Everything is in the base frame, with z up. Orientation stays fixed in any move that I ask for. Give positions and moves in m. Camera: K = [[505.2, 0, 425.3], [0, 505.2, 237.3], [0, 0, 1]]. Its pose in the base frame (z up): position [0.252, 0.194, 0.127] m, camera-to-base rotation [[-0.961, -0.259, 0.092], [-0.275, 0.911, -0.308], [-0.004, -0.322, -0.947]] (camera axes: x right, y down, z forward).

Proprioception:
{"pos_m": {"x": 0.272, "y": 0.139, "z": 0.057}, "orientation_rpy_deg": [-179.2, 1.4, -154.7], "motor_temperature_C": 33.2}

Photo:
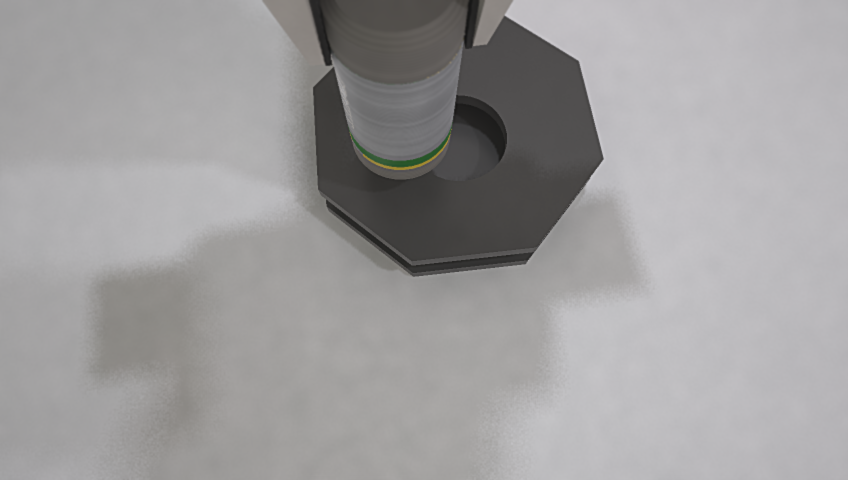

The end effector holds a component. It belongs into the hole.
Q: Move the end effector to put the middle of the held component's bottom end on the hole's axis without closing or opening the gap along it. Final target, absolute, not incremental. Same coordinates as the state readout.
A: {"x": 0.260, "y": 0.129, "z": 0.057}
